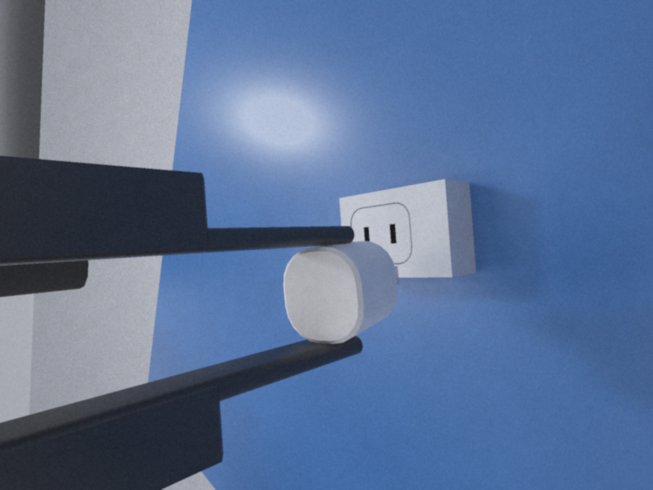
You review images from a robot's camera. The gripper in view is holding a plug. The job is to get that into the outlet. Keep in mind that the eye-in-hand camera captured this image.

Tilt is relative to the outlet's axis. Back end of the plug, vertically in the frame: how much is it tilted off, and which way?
3°, down
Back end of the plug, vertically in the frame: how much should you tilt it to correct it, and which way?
3°, up
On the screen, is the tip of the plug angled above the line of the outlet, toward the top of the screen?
Yes
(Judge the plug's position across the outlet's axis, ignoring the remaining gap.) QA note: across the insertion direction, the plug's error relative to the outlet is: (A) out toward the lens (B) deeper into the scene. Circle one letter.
A
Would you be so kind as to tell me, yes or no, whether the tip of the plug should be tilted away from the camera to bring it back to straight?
No
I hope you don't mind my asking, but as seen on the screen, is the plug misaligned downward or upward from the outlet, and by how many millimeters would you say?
Downward, 15 mm
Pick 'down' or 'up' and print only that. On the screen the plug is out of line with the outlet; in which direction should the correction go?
up
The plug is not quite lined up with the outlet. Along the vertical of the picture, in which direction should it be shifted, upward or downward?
Upward
